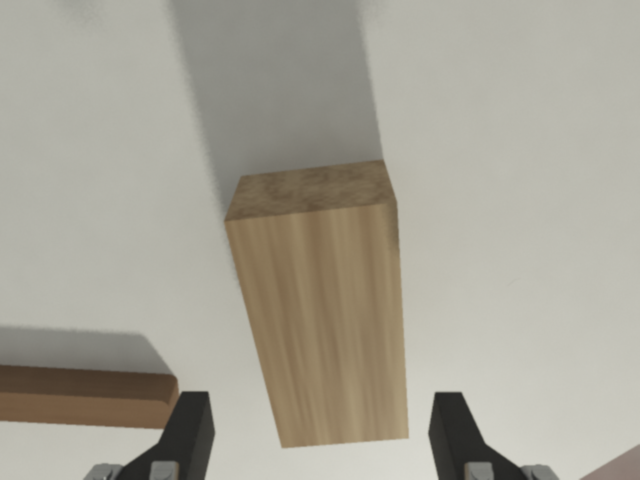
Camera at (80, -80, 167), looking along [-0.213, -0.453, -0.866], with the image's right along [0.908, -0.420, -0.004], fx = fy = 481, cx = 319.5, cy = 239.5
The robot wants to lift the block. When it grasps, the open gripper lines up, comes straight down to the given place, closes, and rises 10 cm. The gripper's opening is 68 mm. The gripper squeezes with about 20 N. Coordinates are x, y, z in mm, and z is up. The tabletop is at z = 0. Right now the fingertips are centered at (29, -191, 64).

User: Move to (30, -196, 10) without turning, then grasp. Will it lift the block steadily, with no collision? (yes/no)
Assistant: yes

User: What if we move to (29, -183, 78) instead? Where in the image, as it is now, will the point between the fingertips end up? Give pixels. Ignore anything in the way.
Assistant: (309, 435)

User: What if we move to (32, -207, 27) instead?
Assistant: (345, 358)

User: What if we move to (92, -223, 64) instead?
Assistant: (547, 420)

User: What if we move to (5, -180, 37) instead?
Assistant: (248, 351)
